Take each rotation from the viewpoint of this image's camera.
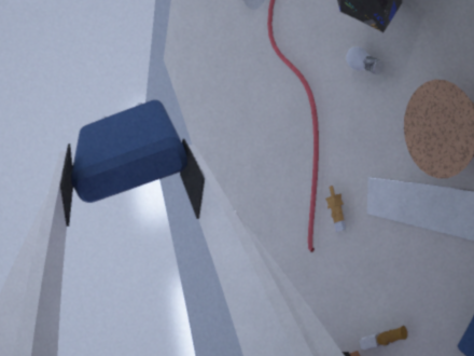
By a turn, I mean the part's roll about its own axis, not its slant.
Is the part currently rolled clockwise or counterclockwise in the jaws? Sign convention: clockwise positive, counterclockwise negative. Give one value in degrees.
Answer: -19.8
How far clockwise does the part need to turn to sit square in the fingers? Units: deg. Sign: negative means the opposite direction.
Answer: +19.8
